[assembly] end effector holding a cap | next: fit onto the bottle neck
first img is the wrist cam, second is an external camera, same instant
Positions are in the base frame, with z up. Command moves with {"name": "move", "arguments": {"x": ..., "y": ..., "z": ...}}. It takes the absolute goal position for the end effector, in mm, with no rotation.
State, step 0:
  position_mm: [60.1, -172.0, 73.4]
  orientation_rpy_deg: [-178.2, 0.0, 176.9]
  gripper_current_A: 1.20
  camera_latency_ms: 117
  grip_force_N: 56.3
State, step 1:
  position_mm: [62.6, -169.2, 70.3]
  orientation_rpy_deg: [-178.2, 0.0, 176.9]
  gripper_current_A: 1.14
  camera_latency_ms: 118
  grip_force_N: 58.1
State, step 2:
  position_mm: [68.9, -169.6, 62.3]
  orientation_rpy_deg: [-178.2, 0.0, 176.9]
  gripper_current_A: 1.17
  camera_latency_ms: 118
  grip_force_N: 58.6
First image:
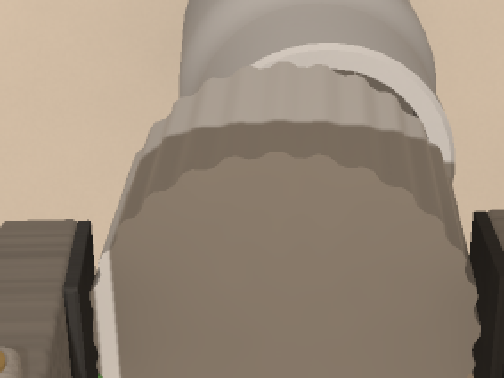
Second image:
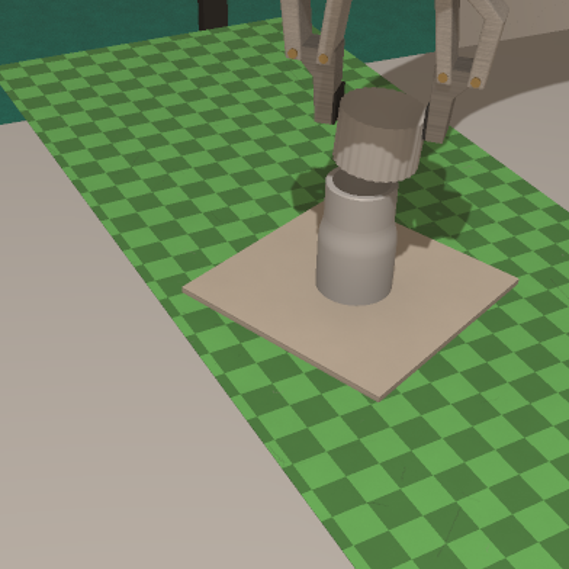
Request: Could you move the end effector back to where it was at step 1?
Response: {"name": "move", "arguments": {"x": 62.6, "y": -169.2, "z": 70.3}}
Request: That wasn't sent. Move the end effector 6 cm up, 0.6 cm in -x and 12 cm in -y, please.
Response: {"name": "move", "arguments": {"x": 62.9, "y": -289.6, "z": 122.3}}
